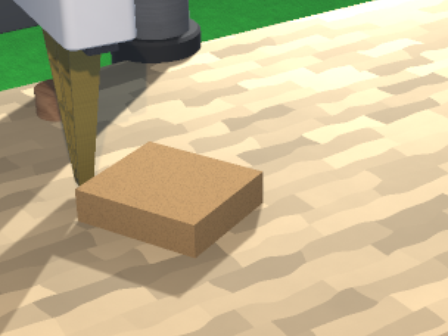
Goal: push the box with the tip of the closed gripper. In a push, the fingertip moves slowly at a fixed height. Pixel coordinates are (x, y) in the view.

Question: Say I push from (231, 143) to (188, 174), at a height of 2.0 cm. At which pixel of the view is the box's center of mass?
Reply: (170, 196)

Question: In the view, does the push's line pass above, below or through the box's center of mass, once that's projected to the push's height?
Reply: Through it

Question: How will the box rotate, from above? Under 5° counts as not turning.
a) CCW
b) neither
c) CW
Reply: b
